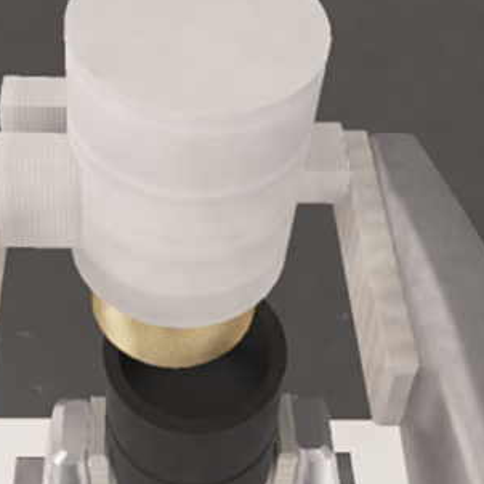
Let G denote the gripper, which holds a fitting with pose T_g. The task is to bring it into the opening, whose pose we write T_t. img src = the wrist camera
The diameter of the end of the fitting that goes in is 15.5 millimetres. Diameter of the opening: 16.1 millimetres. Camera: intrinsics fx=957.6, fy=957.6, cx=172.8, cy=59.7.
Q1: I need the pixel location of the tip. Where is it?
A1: (173, 297)
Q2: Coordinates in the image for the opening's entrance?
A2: (194, 346)
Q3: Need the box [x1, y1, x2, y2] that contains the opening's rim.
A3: [118, 282, 272, 418]
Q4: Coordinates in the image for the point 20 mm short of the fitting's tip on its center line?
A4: (186, 154)
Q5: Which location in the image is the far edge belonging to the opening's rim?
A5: (195, 281)
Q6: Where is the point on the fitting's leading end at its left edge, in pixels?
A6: (95, 293)
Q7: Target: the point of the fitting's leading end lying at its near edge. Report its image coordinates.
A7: (170, 367)
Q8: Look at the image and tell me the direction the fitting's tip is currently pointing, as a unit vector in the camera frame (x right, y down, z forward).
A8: [-0.05, 0.75, 0.66]
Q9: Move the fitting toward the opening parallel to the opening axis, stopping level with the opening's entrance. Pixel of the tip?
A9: (172, 359)
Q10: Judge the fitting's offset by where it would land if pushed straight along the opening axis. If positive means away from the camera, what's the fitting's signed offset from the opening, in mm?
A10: -1.6 mm
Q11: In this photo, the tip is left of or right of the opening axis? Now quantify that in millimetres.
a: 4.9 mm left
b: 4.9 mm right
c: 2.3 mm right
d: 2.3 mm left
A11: d
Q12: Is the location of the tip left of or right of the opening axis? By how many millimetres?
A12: 2.3 mm left
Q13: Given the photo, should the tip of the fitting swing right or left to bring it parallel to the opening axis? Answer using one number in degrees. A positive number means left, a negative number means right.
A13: -3
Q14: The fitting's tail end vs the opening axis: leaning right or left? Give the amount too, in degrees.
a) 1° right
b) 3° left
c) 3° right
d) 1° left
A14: c
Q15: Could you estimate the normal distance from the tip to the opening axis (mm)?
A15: 2.8
